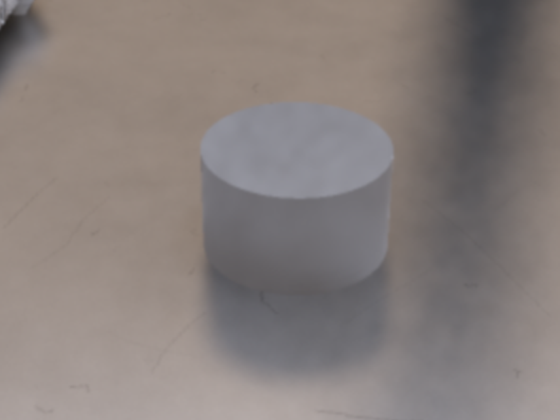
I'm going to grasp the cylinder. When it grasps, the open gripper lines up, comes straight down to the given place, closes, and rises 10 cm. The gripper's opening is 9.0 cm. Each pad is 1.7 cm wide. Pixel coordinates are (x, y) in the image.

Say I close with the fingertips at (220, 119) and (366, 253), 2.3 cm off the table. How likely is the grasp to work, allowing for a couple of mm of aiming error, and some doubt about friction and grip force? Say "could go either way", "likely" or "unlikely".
likely
